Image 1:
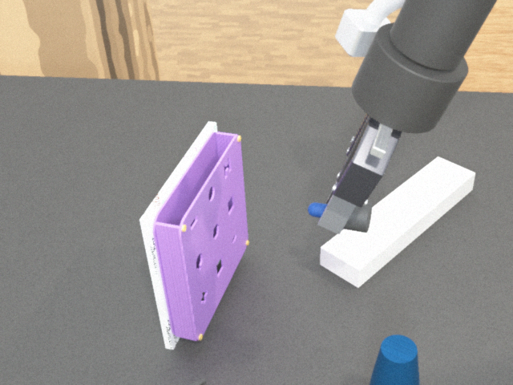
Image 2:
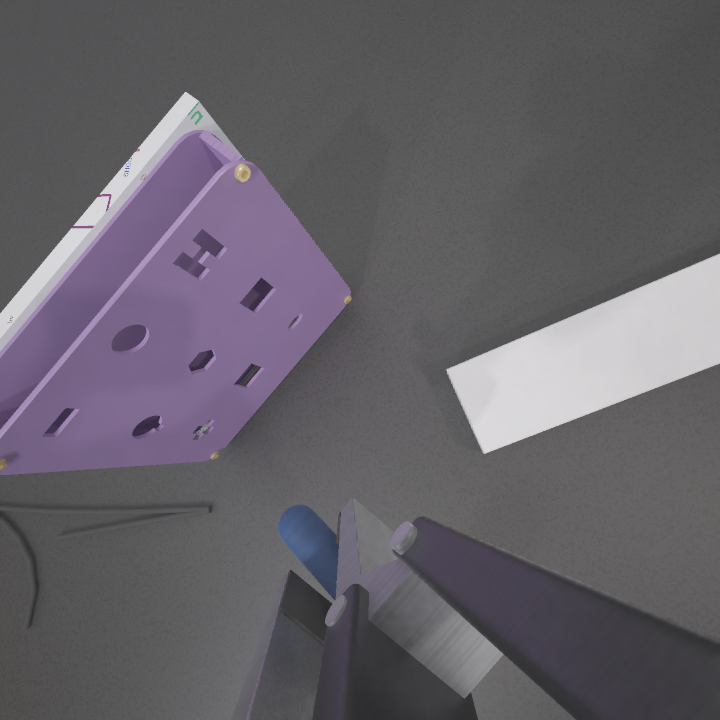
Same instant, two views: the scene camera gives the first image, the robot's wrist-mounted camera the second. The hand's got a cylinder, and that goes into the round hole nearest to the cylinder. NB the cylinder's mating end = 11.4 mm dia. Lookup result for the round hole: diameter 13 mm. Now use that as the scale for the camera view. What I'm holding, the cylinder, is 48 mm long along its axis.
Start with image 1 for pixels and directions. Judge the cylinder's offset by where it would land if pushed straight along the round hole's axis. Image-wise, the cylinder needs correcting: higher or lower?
Lower
